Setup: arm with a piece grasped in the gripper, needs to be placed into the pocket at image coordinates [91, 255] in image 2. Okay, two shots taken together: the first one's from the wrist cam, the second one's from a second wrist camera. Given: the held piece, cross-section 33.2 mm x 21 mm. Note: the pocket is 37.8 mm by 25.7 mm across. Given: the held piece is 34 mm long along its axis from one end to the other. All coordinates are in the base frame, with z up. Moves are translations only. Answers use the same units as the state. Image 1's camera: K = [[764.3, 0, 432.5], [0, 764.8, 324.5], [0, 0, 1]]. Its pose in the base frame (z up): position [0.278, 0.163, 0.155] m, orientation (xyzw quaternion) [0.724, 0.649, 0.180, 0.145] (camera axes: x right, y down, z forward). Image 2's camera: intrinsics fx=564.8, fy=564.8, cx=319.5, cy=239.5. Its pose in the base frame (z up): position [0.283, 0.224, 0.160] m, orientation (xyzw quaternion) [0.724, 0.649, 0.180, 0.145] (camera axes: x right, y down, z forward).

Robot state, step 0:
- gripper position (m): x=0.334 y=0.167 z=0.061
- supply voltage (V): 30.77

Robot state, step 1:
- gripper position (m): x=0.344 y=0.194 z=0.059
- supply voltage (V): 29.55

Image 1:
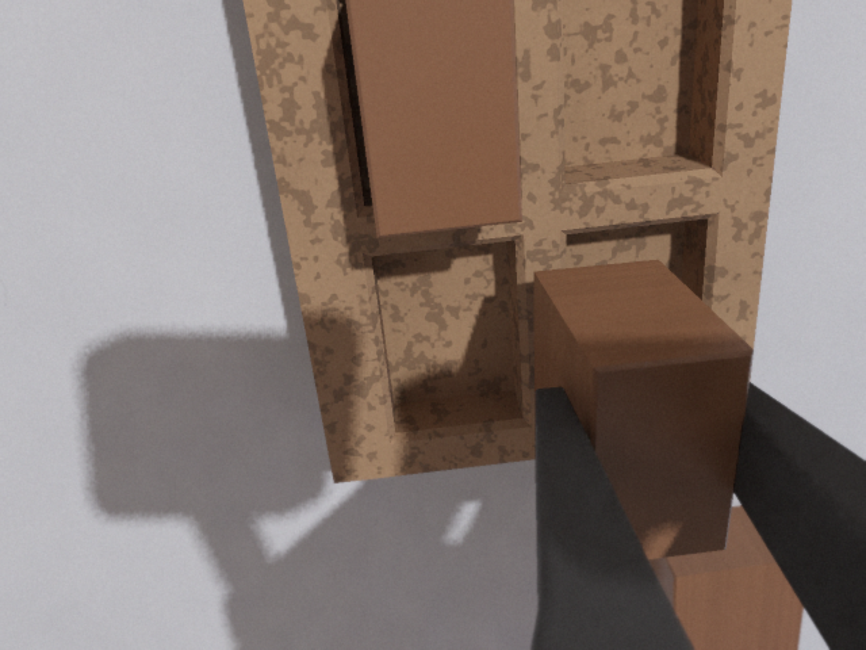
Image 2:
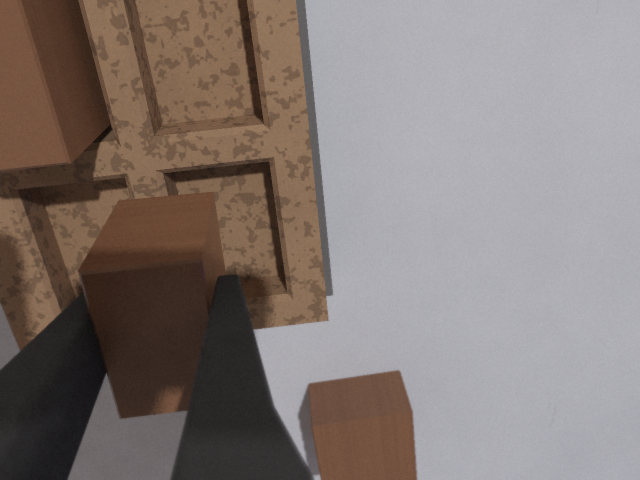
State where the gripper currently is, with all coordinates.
x=0.344 y=0.194 z=0.059
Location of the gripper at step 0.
x=0.334 y=0.167 z=0.061
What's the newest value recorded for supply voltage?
29.55 V
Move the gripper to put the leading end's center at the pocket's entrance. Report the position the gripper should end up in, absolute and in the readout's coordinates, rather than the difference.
x=0.345 y=0.170 z=0.049
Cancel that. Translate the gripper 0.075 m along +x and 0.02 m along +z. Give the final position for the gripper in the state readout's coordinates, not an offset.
x=0.419 y=0.194 z=0.079
